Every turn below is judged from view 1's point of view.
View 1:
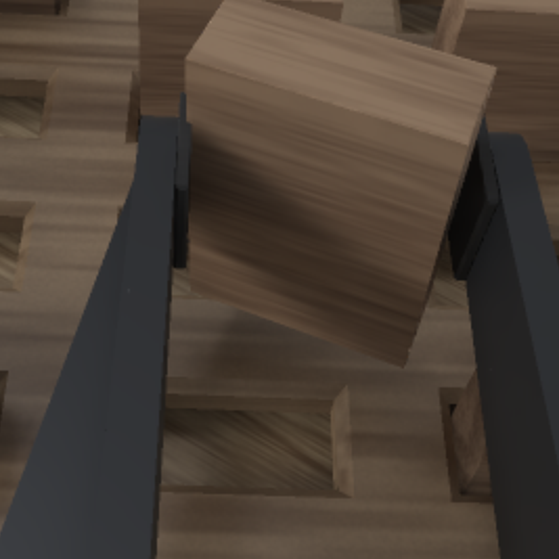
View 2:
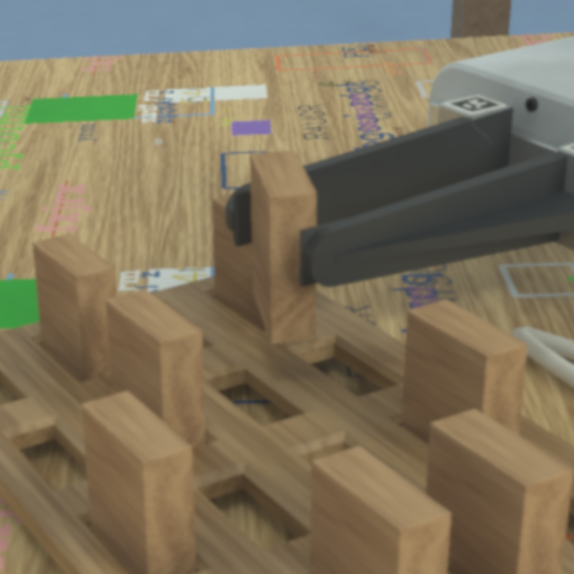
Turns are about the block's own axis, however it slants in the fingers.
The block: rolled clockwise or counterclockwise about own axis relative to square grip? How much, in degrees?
Clockwise, 22°

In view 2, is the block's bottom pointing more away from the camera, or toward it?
Away
